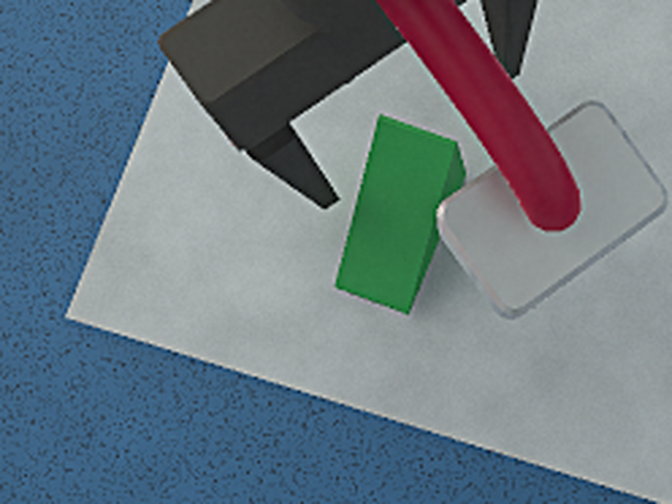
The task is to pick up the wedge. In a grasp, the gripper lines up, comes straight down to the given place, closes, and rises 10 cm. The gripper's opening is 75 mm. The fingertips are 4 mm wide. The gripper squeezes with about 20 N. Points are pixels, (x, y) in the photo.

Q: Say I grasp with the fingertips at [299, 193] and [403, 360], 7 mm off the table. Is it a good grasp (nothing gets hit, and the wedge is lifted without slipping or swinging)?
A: No
